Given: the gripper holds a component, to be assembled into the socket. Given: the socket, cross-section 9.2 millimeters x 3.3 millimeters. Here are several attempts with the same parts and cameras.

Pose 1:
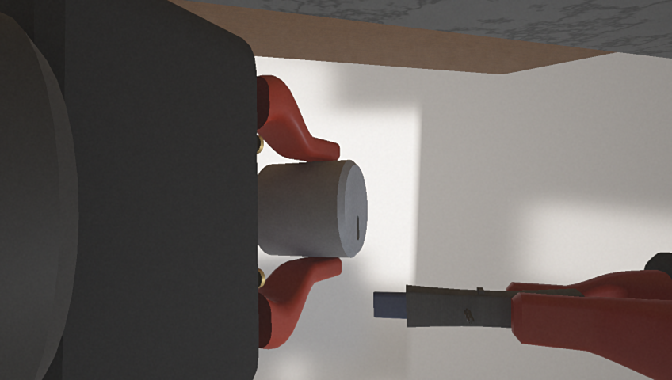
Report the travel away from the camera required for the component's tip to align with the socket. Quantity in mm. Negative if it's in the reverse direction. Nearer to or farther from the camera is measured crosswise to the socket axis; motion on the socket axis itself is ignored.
5.6
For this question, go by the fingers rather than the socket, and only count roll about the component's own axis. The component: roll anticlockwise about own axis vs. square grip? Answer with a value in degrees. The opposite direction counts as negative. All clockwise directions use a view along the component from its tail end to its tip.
7
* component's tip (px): x=373, y=304
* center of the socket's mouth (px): x=357, y=227

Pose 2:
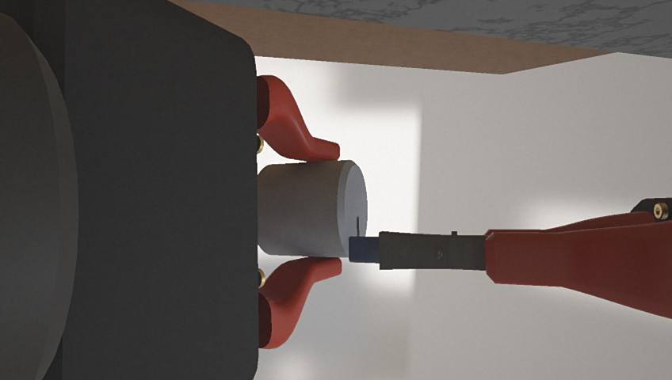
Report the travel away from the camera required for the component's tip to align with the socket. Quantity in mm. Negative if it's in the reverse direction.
10.9
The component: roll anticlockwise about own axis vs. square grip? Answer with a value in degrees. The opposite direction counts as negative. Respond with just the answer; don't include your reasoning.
0
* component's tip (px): x=349, y=249
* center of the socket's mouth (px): x=357, y=227

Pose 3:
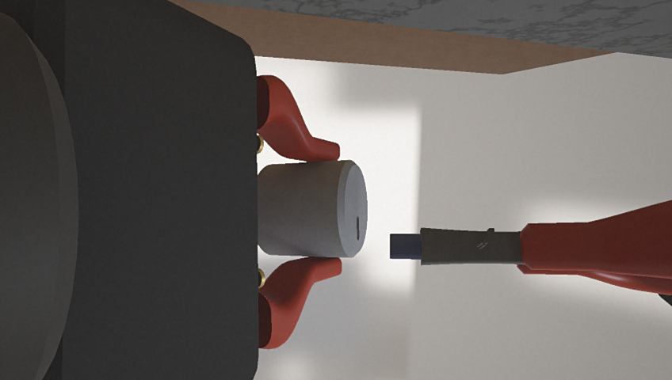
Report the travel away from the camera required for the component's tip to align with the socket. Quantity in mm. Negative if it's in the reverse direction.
3.2
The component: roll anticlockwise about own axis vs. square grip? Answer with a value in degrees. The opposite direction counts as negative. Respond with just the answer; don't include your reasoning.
0
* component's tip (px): x=389, y=246
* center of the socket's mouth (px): x=357, y=227
